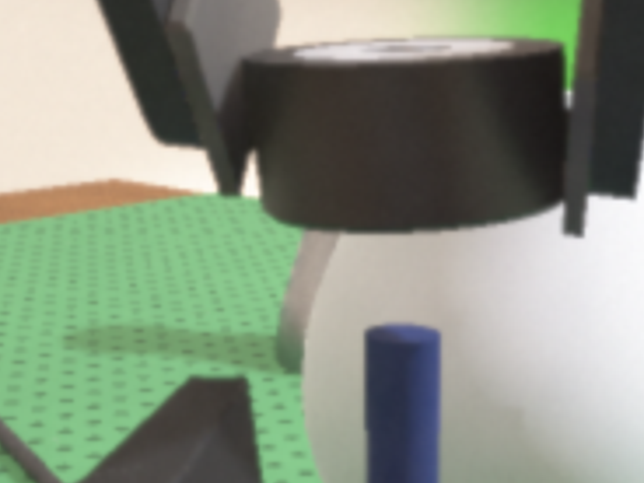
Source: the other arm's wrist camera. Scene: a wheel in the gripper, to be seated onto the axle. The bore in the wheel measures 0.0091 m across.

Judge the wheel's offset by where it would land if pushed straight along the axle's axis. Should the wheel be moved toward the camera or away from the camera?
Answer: away from the camera

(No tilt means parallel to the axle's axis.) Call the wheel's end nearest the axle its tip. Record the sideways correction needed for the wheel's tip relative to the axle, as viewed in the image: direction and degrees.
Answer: Left, 5°

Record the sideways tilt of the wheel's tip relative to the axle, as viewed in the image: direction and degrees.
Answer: Right, 5°

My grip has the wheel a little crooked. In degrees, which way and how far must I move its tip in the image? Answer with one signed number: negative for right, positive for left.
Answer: 5°

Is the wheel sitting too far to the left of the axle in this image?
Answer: No

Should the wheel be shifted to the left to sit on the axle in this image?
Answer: Yes
